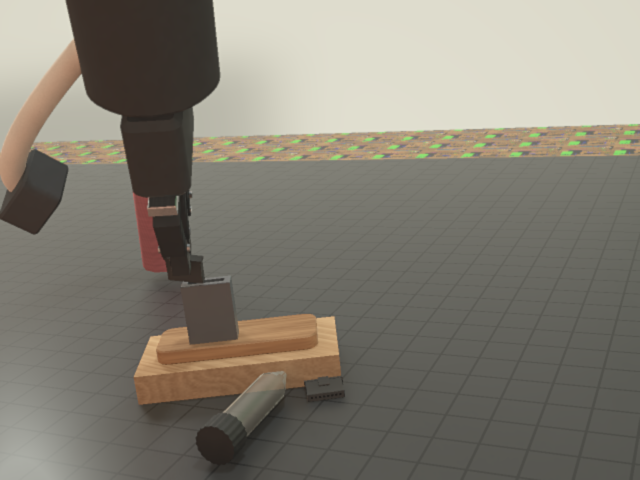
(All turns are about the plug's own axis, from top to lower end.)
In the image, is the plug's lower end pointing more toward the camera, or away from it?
Away
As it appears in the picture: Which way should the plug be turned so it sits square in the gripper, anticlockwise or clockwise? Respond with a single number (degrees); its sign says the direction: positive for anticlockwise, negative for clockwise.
14
